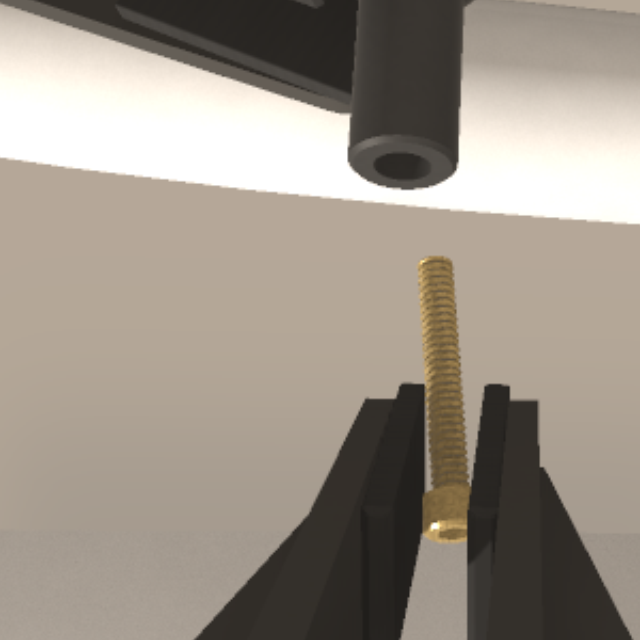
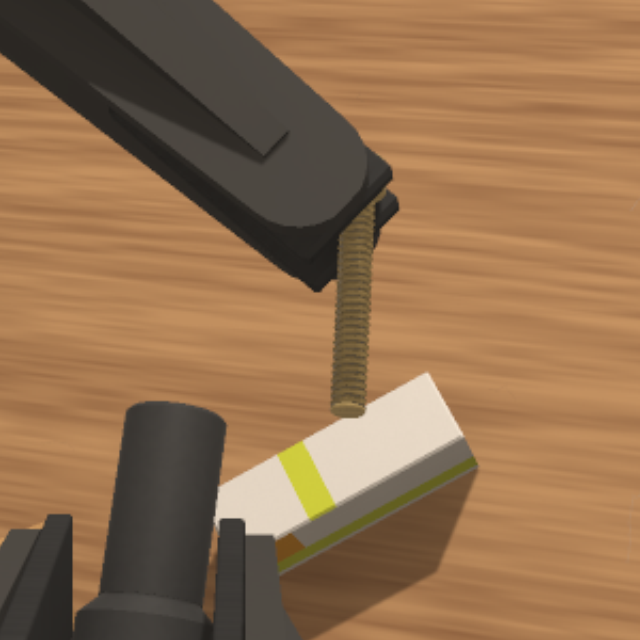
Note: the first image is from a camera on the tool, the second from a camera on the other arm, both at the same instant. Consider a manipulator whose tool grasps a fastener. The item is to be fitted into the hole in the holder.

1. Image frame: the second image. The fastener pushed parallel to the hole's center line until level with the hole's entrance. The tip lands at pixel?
x=345, y=432
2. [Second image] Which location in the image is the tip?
x=347, y=412
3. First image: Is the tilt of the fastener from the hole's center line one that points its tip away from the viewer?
yes
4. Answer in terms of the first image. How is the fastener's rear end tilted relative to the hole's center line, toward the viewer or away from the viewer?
toward
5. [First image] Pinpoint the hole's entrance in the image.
x=402, y=166
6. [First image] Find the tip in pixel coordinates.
x=435, y=263
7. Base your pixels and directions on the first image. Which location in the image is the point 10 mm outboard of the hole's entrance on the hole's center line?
x=396, y=289
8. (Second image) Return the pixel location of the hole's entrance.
x=177, y=414
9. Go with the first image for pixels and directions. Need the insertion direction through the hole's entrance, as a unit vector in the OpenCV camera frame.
[0.00, -0.91, 0.41]
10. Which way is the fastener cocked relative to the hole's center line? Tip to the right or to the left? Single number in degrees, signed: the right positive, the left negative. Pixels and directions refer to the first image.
-6
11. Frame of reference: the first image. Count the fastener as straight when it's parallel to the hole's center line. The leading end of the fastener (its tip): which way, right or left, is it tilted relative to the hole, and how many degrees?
Left, 6°
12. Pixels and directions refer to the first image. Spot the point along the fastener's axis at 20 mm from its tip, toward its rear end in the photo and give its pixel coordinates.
x=451, y=492
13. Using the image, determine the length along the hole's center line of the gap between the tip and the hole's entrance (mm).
1.7 mm
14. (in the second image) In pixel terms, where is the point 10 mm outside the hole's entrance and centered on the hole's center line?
x=193, y=298
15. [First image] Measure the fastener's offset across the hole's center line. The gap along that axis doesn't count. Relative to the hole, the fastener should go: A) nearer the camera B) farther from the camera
A
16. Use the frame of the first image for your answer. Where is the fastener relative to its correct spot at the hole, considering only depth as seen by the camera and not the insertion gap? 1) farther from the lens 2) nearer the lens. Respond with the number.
1
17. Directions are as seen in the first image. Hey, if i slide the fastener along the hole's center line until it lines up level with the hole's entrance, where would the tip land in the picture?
x=435, y=245
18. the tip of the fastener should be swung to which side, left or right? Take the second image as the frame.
left
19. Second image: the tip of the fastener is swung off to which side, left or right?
right
